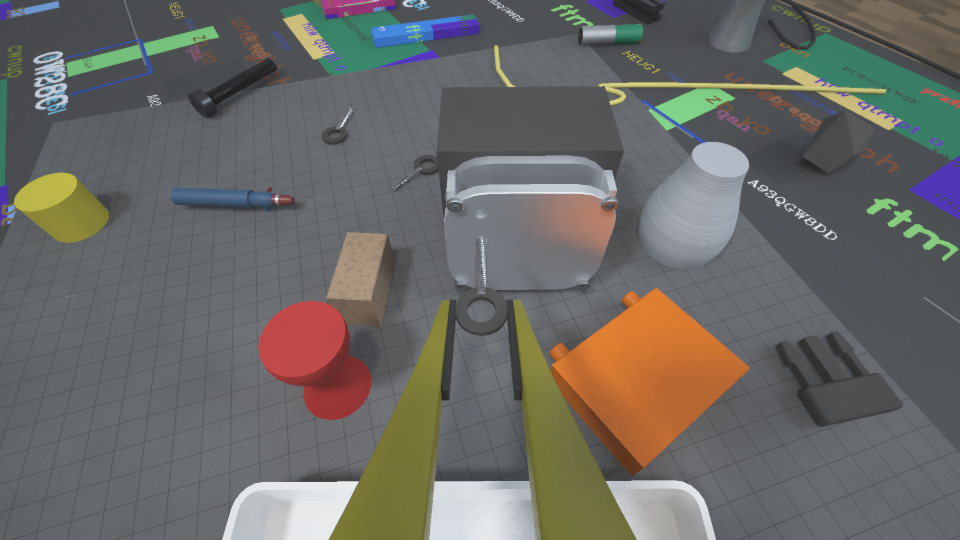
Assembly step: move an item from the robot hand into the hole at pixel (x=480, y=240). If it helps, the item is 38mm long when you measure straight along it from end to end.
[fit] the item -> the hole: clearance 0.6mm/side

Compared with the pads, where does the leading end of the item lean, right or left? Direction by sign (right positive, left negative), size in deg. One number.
0

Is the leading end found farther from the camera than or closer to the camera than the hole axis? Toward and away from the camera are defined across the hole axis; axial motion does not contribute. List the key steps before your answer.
Leading end at x=480, y=240, hole at x=480, y=240
Gap along the axis ≈ 19.3 mm
Pushed straight in, it lands at x=480, y=201
Its miss has a component of 38.4 px closer to the camera
Scale that way ≈ 1.66 px/mm
Offset = 38.4 / 1.66 = 23.1 mm
Answer: Closer

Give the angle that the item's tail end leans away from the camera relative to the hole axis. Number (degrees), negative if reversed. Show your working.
If it were straight, the item would be seen about 50° from end-on
It's seen about 51° from end-on
Its tail end leans 51 - 50 = 1° farther from the camera, so its leading end points closer to the camera
Answer: +1

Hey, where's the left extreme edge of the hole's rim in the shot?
x=474, y=240

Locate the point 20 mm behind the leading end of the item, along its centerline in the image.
x=481, y=286

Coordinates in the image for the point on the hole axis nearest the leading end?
x=481, y=277
